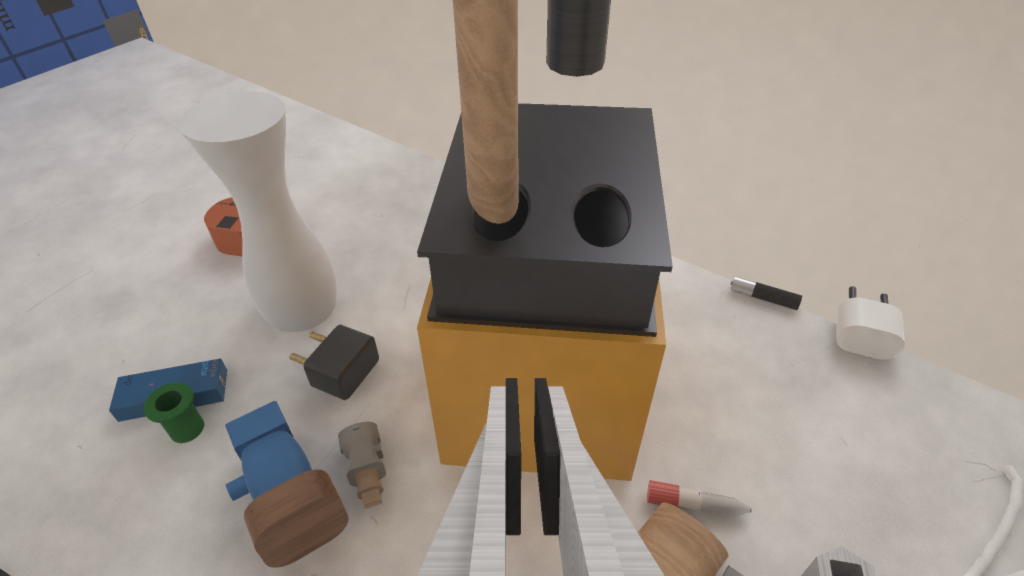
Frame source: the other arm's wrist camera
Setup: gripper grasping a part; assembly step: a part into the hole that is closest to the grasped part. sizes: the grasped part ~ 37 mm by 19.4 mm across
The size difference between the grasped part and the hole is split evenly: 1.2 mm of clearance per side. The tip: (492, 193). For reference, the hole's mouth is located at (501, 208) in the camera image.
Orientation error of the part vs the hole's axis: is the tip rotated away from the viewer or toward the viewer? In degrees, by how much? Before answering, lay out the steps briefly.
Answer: Tip at (492, 193)
50 mm back along its center line: (487, 75)
If it were straight, that would be at (488, 72)
The difference has a component of 2.8 px toward the viewer
At about 1.33 px/mm, that's 2.8 / 1.33 = 2.1 mm
Its upper end leans asin(2.1 / 50) = 2° that way, so its tip points away from the viewer
Final answer: 2 degrees away
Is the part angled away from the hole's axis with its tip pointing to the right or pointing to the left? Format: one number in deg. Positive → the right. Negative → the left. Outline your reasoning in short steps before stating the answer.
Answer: Tip at (492, 193)
50 mm back along its center line: (487, 75)
If it were straight, that would be at (488, 72)
The difference has a component of 0.6 px to the left
At about 2.95 px/mm, that's 0.6 / 2.95 = 0.2 mm
Its upper end leans asin(0.2 / 50) = 0° that way
Final answer: 0
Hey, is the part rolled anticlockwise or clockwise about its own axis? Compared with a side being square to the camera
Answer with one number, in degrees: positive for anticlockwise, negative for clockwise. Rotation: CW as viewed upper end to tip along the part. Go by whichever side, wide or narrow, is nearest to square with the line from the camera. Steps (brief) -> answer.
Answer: Across its tip, its midline runs from (468, 196) to (516, 189)
Square to the camera, that would run from (468, 194) to (516, 192)
So it's rolled about 9° anticlockwise
Final answer: +9
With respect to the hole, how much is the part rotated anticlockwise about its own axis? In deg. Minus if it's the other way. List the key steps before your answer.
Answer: Across its tip, its midline runs from (468, 196) to (516, 189)
Matched to the hole, that would run from (468, 192) to (516, 194)
So it's rolled about 17° anticlockwise
Final answer: +17
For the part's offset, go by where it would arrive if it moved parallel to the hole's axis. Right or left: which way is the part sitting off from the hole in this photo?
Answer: left
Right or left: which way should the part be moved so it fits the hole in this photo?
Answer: right
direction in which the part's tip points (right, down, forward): [0.02, 0.69, 0.72]
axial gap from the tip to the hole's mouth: 7.7 mm
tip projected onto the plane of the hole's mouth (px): (493, 208)
